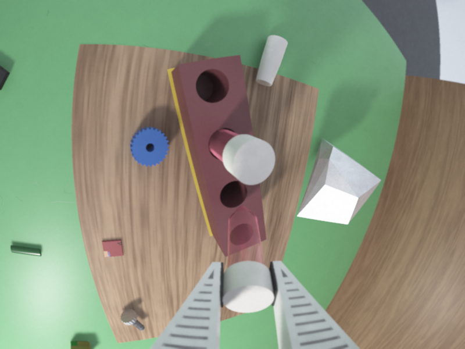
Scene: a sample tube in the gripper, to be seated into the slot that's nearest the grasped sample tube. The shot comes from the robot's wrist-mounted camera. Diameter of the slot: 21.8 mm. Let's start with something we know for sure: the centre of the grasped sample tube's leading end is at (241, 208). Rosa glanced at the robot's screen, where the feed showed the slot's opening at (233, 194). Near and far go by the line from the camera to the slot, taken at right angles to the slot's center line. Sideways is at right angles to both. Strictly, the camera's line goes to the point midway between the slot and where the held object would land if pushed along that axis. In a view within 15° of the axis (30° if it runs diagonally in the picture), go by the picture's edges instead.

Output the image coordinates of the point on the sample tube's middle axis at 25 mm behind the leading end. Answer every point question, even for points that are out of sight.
(243, 229)
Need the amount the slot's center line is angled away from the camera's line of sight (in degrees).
34°
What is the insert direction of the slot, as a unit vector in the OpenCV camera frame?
[-0.37, -0.34, 0.86]
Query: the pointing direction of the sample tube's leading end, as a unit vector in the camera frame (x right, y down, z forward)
[0.00, -0.42, 0.91]
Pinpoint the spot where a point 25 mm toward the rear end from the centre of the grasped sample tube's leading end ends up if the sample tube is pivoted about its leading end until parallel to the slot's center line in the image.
(257, 225)
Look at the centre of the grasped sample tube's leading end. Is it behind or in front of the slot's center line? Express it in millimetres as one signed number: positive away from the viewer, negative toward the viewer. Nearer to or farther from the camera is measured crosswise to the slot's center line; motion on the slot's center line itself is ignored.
9.1
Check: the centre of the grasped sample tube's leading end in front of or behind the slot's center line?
Behind
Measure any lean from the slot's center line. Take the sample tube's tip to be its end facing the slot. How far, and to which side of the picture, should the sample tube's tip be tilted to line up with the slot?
19° to the left
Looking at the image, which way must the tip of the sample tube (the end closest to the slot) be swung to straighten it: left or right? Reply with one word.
left
